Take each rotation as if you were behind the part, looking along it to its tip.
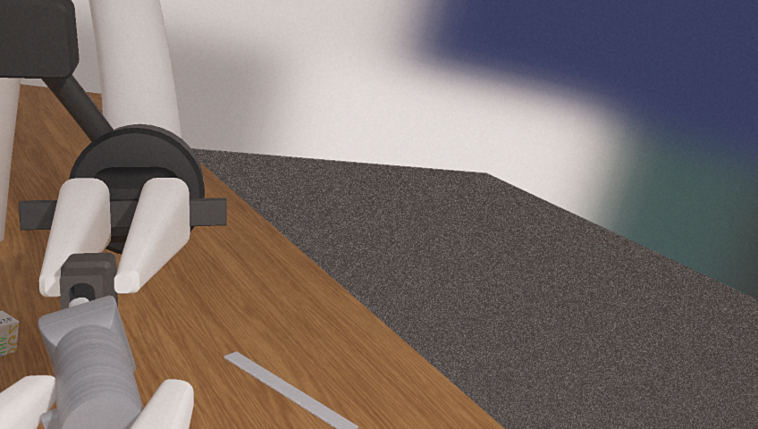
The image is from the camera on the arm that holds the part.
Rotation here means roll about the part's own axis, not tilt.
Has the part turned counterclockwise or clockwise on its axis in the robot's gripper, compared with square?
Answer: counterclockwise
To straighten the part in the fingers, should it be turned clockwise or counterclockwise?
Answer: clockwise
